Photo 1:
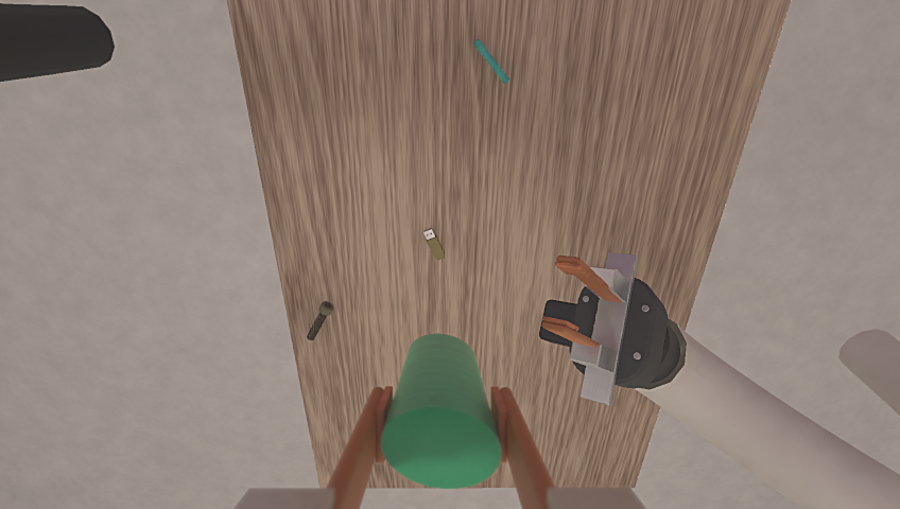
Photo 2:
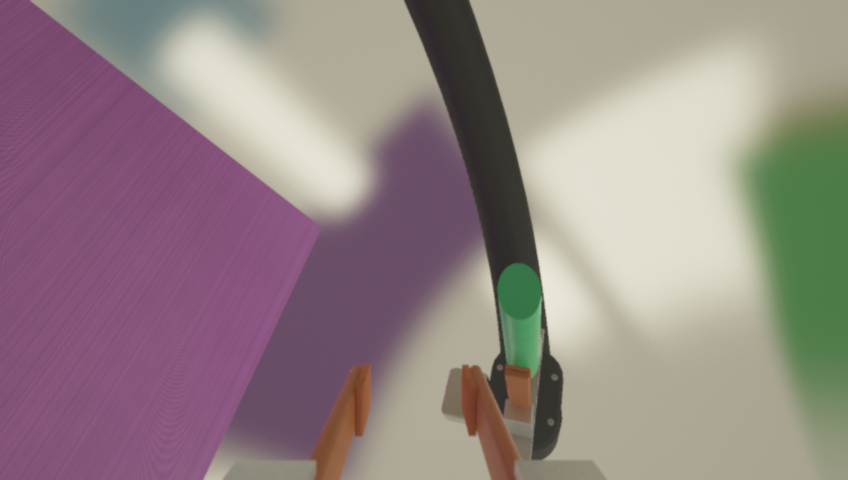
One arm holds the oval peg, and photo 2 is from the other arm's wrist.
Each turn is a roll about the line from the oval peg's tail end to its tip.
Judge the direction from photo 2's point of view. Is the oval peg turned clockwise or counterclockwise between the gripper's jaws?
Counterclockwise
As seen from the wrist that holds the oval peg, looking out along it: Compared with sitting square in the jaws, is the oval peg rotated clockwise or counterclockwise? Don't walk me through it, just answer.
Clockwise
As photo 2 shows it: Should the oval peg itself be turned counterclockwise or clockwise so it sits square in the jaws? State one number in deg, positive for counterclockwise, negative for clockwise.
-10.2
